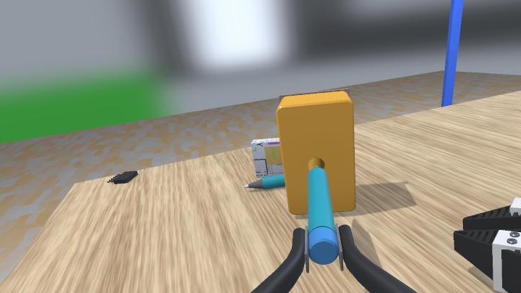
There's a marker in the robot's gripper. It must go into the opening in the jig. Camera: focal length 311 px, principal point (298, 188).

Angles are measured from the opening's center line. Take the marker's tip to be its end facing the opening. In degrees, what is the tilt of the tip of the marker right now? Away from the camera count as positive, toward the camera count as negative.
+3.7°
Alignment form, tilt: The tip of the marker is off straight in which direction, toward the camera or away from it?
The tip is off straight by 3.7° away from the camera.
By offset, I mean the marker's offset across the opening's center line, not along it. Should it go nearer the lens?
No
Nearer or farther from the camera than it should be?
nearer
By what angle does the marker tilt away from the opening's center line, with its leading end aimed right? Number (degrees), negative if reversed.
-1.1
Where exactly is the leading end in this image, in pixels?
(316, 167)
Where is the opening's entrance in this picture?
(316, 165)
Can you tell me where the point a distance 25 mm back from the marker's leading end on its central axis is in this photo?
(317, 176)
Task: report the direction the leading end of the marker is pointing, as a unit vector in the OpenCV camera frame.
[0.03, -0.38, 0.93]
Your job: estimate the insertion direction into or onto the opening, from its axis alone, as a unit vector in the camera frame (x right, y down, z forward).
[0.05, -0.43, 0.90]
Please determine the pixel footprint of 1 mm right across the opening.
1.1
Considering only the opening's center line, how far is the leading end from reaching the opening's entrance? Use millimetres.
10.5 mm
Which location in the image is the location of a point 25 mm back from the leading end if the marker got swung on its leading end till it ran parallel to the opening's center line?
(316, 178)
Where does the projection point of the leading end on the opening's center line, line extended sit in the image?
(316, 170)
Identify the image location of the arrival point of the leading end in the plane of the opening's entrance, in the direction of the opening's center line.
(316, 162)
